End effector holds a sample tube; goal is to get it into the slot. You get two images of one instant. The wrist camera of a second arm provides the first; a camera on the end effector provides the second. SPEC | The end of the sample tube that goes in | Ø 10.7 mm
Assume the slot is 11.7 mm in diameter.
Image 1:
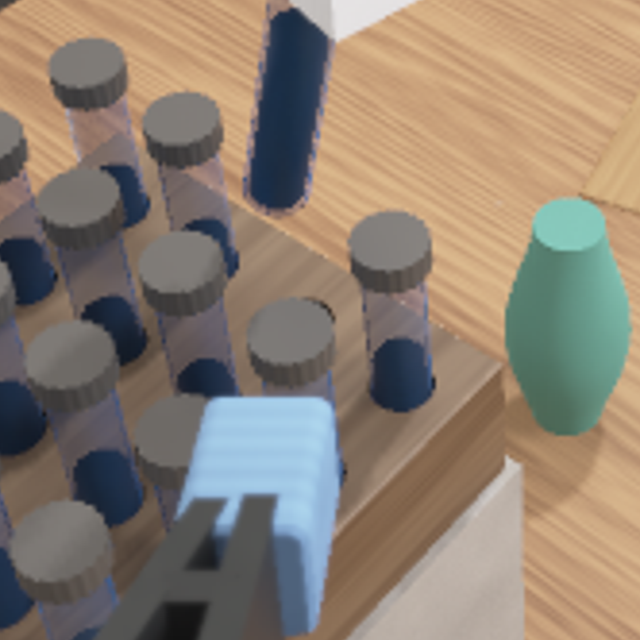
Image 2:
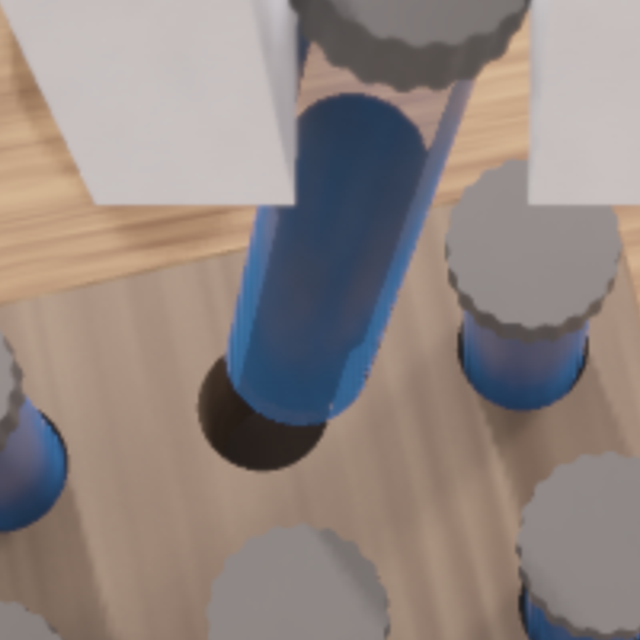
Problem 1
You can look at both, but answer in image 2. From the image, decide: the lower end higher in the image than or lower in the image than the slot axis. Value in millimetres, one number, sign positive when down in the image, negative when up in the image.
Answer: 4

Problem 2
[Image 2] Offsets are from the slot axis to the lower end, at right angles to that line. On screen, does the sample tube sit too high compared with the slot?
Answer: No
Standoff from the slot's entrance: 40 mm
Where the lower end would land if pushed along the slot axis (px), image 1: (298, 352)
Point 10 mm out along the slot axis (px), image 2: (256, 382)
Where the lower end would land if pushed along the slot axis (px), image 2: (322, 455)
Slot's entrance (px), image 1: (302, 322)
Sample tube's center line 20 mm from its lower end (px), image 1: (288, 108)
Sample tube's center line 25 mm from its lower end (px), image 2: (334, 232)
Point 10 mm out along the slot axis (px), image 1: (297, 285)
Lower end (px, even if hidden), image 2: (297, 360)
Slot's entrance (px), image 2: (263, 405)

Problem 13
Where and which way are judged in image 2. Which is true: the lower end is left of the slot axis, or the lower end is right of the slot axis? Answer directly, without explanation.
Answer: Right

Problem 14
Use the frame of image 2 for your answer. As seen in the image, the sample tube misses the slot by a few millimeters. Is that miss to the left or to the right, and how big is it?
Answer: To the right, 5 mm

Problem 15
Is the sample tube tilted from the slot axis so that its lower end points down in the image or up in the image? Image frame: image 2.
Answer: Down

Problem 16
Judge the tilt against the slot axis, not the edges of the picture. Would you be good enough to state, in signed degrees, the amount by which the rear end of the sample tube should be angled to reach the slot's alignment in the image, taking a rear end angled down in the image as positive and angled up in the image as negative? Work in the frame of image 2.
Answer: +8°
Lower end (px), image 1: (275, 194)

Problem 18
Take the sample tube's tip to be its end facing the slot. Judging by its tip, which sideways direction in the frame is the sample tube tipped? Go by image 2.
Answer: Left

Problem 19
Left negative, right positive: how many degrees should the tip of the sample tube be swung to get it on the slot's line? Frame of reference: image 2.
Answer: 8°

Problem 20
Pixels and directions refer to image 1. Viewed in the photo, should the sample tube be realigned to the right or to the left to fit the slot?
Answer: Right

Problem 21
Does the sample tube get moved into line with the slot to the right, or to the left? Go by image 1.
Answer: right

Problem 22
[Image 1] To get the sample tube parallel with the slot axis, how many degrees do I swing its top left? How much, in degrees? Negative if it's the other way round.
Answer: 11

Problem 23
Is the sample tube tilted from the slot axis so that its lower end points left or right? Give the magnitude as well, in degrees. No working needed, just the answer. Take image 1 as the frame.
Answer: 11° left
